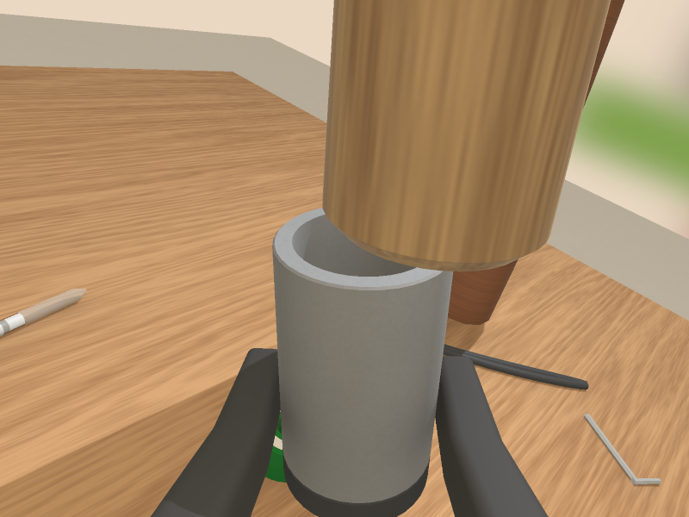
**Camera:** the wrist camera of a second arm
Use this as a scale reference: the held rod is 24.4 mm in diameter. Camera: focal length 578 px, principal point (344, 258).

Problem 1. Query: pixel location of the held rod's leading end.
(431, 227)

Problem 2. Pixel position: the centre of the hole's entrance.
(363, 239)

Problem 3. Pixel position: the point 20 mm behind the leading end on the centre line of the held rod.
(461, 33)

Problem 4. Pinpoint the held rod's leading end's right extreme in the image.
(524, 236)

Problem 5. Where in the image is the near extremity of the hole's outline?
(358, 276)

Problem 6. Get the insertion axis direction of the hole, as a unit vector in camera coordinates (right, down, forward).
[-0.02, 0.87, 0.49]

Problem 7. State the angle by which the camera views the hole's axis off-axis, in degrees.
63 deg

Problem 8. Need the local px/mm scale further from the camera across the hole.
2.5

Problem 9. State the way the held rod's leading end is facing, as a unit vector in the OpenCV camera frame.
[-0.07, 0.89, 0.46]

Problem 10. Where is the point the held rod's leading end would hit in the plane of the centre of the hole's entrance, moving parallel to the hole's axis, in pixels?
(417, 374)

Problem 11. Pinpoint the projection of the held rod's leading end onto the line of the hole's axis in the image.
(367, 127)

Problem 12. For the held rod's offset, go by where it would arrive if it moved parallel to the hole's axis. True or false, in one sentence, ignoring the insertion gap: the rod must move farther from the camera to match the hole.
True, it must move farther from the camera.

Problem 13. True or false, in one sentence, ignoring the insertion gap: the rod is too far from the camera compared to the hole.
False, it is not too far from the camera.

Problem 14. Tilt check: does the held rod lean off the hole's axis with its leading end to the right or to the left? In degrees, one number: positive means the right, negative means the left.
-3

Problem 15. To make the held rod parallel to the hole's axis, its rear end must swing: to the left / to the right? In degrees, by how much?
left, 3 deg

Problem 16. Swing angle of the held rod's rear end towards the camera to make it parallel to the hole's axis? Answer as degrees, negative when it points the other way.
2

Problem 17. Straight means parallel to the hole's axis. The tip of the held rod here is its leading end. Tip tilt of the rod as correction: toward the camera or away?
As correction, the tip should be tilted 2° away from the camera.
